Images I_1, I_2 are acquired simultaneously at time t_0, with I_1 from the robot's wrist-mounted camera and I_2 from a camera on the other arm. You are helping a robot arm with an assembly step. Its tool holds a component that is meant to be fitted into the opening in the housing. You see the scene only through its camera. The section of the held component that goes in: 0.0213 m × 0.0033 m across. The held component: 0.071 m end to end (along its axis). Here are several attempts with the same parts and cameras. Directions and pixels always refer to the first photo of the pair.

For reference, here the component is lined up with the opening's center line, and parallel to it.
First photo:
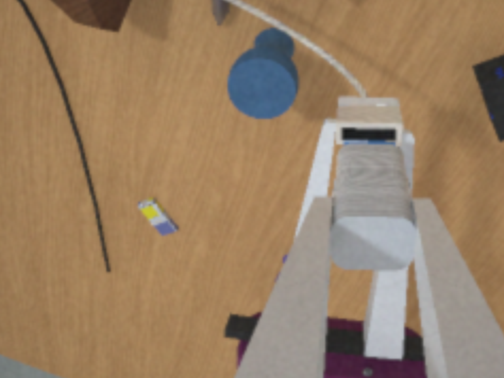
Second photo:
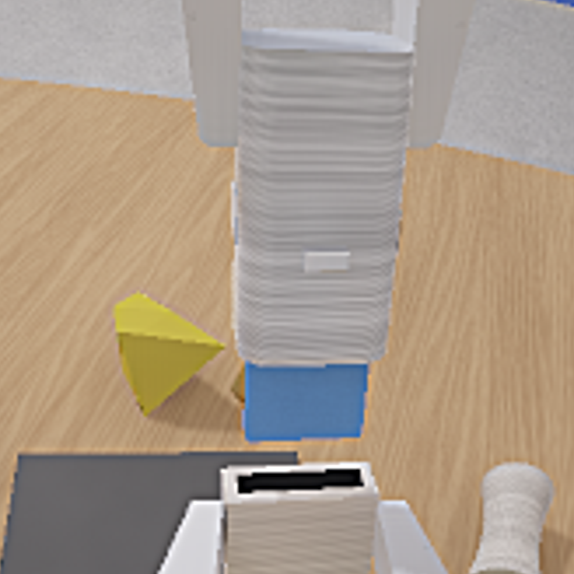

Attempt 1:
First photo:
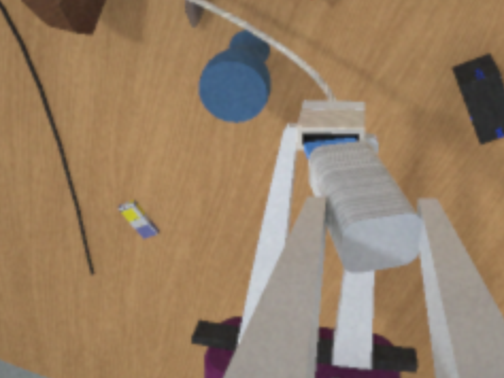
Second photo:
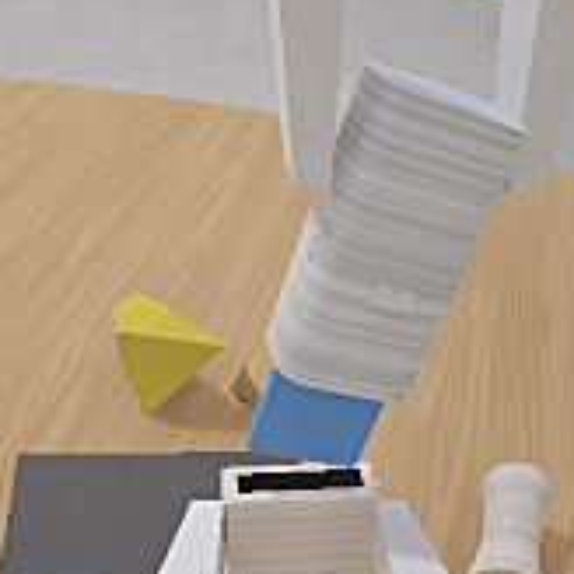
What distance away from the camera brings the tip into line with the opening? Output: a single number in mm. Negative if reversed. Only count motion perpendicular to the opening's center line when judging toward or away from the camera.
0.6

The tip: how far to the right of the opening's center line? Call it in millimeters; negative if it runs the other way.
-0.3

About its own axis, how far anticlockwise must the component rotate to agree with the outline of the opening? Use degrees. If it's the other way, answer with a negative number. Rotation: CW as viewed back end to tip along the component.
-1

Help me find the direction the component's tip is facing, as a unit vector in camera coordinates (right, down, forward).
[-0.30, -0.44, 0.85]

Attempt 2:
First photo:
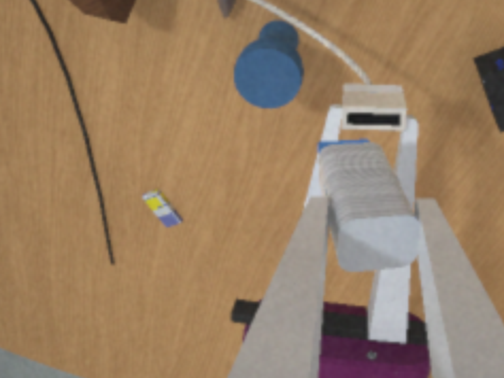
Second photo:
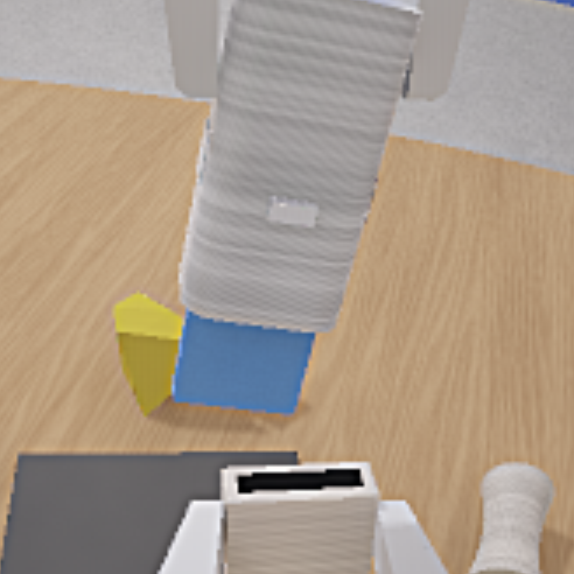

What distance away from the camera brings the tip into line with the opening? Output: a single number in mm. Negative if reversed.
-2.9

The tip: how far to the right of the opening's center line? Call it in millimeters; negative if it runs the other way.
-13.1

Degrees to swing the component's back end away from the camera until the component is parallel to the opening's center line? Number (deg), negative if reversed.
-1

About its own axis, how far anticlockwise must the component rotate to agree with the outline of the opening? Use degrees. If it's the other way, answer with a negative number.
0

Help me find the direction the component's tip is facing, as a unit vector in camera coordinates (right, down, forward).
[-0.20, -0.44, 0.87]

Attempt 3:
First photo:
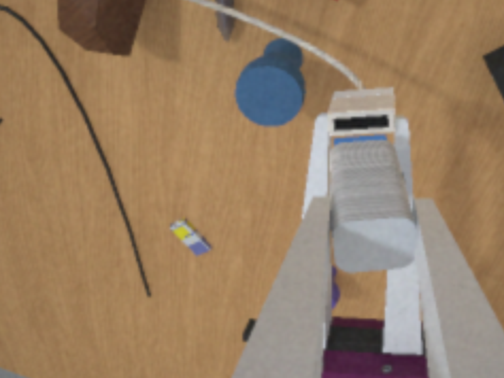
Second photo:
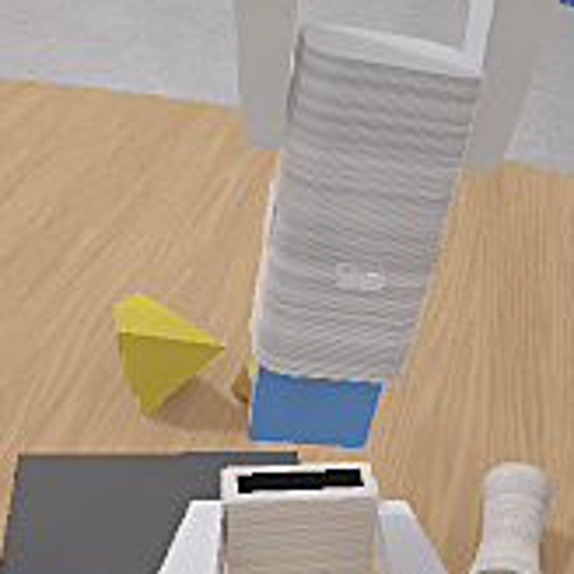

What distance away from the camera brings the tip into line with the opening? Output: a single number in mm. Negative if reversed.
-2.9

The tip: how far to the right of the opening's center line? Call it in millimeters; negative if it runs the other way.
0.7

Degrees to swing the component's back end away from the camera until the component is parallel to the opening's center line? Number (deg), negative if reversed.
-4

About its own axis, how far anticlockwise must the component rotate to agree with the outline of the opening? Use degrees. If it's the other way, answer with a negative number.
2

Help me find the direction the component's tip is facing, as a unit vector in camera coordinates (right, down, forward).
[-0.09, -0.48, 0.88]

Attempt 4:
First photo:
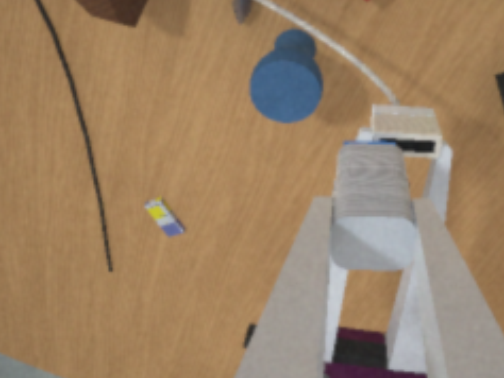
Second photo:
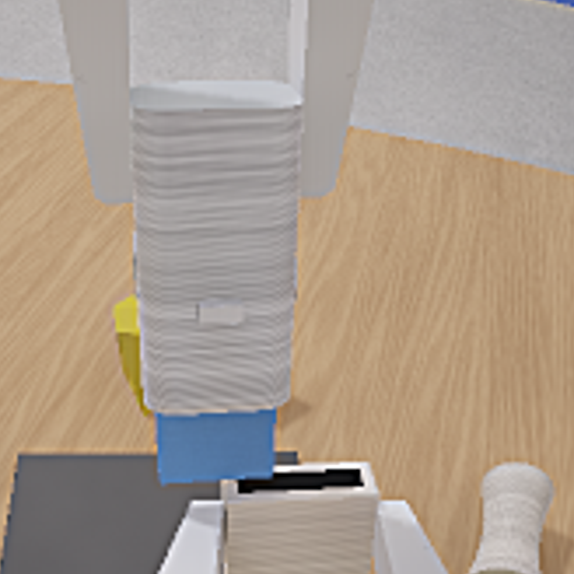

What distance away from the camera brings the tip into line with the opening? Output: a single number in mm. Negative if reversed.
3.2

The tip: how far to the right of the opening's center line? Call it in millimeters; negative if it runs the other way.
-15.6

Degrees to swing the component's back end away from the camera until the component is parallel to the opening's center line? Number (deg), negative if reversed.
0

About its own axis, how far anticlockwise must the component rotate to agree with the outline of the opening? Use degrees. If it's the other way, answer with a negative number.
-2

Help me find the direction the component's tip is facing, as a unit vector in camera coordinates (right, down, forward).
[-0.02, -0.44, 0.90]

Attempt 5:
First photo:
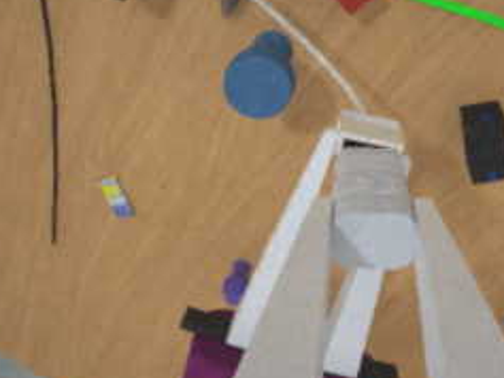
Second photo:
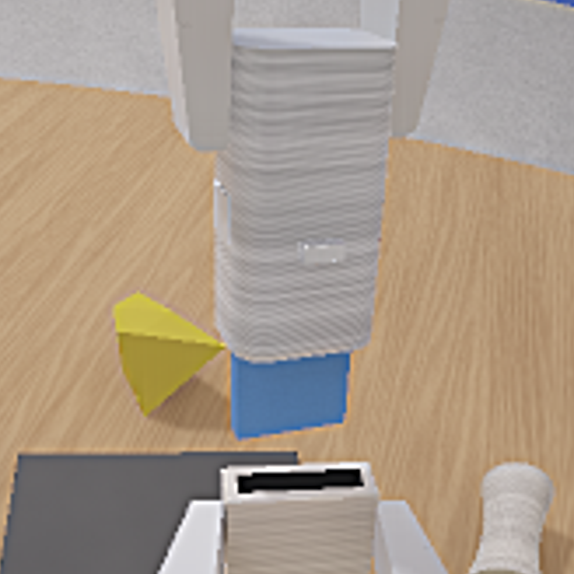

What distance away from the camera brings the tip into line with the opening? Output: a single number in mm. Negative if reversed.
3.7

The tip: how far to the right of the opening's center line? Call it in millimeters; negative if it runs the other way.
-1.2

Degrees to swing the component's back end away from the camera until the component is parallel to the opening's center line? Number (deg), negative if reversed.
0

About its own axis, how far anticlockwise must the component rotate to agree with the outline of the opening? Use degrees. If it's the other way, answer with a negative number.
-12

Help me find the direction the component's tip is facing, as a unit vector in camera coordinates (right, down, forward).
[-0.04, -0.39, 0.92]
